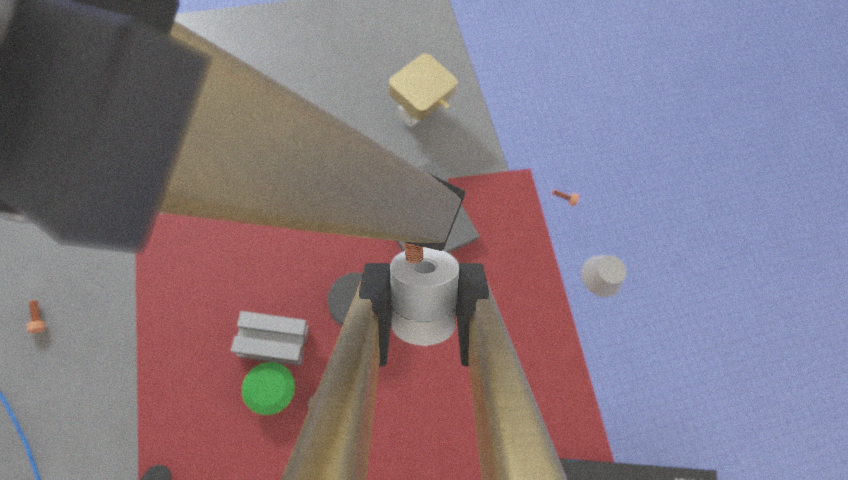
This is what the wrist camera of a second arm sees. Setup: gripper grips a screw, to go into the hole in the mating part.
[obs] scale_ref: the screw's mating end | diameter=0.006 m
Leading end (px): (414, 258)
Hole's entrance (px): (424, 265)
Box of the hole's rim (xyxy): [413, 259, 435, 271]
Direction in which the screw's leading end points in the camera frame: [0.06, 0.79, 0.61]

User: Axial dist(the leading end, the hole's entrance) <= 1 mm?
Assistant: Yes
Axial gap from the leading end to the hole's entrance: 0.6 mm
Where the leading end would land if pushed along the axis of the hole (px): (414, 259)

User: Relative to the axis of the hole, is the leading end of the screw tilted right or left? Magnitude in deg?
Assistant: Right, 5°

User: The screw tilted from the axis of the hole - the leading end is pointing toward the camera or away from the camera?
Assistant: Away

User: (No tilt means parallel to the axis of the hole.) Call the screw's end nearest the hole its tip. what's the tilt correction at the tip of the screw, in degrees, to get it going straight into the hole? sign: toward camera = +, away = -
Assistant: +6°

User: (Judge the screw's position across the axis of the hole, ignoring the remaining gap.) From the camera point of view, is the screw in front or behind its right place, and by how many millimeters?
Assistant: Behind, 3.3 mm

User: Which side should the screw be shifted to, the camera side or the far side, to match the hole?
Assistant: The camera side, 3.3 mm.

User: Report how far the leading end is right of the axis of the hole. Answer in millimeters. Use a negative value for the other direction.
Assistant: -3.1

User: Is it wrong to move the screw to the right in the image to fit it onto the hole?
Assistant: No
